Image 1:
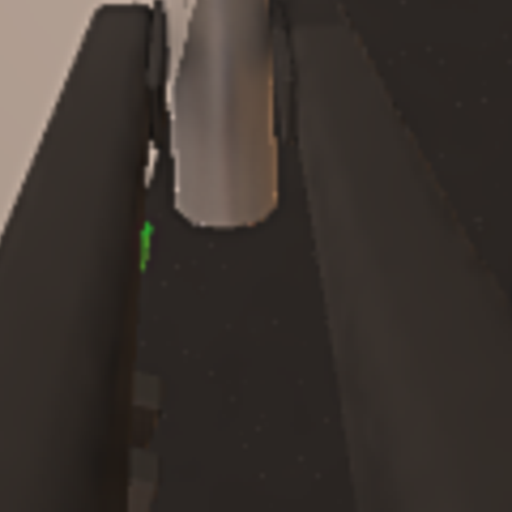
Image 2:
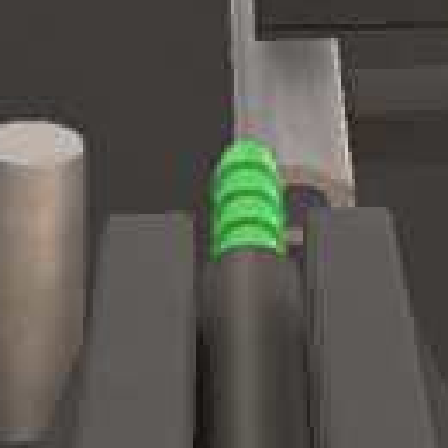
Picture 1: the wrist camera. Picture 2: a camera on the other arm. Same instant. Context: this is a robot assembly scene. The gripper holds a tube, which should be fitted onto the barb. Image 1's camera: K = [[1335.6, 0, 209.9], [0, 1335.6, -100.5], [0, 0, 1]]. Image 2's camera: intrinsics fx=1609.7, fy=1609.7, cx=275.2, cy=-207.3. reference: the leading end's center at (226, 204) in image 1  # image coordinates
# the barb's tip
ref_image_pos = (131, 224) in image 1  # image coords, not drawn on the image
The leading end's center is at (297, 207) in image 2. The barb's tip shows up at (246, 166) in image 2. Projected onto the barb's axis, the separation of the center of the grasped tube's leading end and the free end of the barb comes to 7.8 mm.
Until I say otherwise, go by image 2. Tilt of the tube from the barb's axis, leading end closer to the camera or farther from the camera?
farther
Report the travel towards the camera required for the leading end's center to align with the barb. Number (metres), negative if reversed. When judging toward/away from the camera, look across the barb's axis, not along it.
0.0086
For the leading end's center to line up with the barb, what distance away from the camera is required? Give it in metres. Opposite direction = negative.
-0.0086
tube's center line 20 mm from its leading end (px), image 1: (218, 26)
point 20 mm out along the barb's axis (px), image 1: (184, 63)
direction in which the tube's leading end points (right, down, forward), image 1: [0.05, 0.96, 0.26]
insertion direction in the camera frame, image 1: [-0.30, 0.92, 0.26]
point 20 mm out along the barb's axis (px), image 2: (243, 66)
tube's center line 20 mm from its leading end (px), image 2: (285, 51)
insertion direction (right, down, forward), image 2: [0.03, 0.26, -0.96]
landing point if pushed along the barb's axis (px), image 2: (301, 253)
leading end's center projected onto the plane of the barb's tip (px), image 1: (204, 266)
